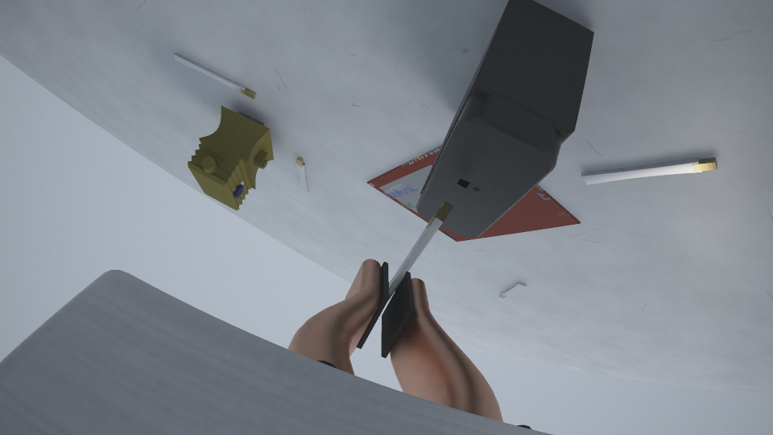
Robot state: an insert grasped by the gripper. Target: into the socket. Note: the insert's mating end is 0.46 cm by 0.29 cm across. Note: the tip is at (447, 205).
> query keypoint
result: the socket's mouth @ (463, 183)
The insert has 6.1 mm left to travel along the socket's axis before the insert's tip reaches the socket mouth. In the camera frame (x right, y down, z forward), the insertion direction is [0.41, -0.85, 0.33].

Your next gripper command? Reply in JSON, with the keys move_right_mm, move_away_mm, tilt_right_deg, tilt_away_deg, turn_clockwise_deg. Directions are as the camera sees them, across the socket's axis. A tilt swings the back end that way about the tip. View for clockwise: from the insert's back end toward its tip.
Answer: {"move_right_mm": 2.1, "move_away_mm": -6.0, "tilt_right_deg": 10, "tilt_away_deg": 1, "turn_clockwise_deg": -9}
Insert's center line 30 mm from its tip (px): (394, 282)
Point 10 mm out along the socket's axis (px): (452, 210)
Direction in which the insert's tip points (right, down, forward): [0.56, -0.77, 0.32]
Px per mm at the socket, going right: 3.2
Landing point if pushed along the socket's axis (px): (454, 188)
